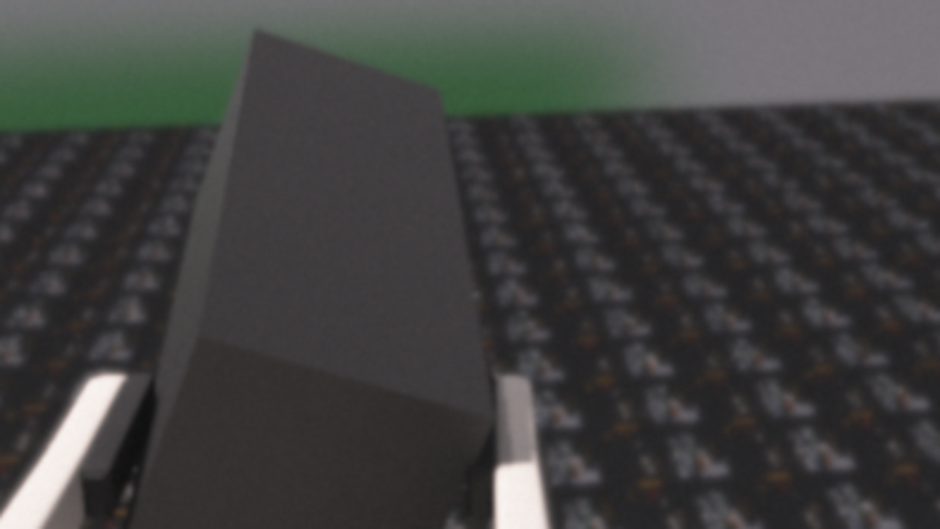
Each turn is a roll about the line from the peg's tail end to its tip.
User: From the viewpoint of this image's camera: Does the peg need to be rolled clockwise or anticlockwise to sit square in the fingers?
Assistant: anticlockwise
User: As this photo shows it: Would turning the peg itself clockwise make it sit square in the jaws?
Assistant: no
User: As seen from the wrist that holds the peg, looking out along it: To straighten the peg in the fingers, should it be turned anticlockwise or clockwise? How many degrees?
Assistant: 21° anticlockwise
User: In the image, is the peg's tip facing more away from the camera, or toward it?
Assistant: away
